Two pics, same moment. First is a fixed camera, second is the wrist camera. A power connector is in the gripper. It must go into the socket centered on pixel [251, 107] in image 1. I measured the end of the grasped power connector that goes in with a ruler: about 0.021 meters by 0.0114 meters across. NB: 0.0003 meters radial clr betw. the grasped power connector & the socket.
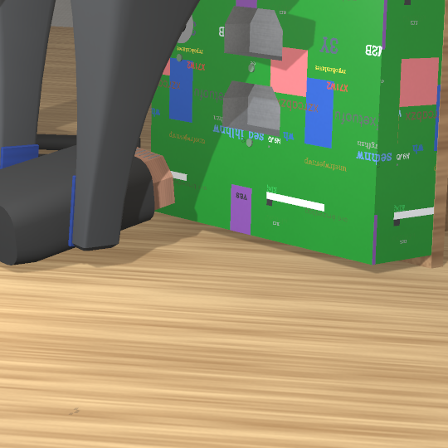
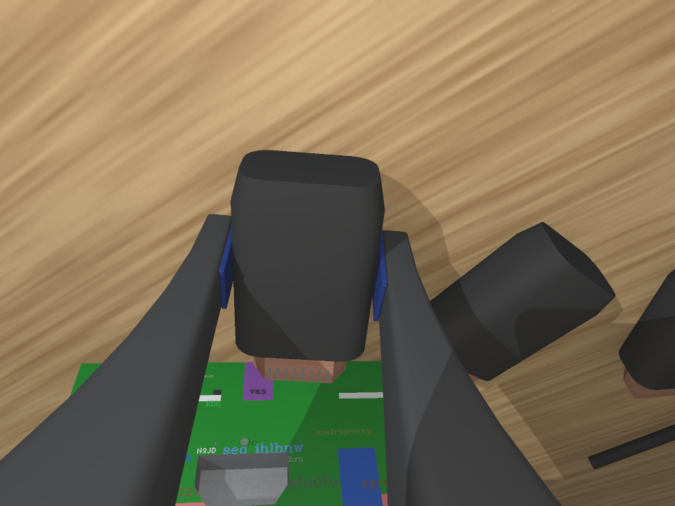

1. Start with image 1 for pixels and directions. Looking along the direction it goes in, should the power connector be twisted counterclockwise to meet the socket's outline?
Yes.
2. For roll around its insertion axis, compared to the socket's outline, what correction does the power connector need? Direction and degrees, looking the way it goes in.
Counterclockwise 5.6°
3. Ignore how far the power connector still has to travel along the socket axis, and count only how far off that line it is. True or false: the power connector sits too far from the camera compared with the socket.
True
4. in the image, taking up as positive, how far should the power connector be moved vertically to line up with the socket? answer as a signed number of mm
+13.5 mm
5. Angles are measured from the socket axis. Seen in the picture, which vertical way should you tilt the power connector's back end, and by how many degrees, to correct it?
Up, 11.1°
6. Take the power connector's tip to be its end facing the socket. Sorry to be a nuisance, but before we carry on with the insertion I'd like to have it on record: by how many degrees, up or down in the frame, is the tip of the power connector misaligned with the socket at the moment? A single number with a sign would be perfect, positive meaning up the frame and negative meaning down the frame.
+11.1°
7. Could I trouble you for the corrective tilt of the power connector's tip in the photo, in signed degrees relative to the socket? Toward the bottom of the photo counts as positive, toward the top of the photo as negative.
+11.1°
